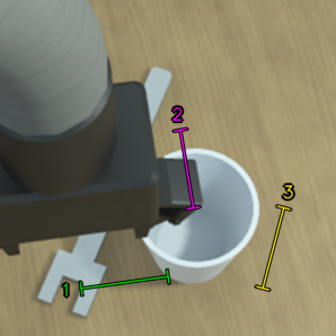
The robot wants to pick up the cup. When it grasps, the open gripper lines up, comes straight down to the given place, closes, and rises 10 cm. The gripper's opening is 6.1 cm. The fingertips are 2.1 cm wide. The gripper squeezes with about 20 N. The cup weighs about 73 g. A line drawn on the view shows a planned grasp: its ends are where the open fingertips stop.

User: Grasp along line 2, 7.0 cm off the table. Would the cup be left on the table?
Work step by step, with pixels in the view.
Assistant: Open fingertips: (180, 130) and (193, 207)
Way in: clear.
The fingers overlap it by 2.0 cm from their tips.
Width at the pads: 0.7 cm
Once gripped, the pads press on it about 10° from head-on.
Weight: about 73 g
Center of mass: (193, 228), 4.0 cm horizontally from the middle of where it's gripped
The pads can hold that.
Answer: No.
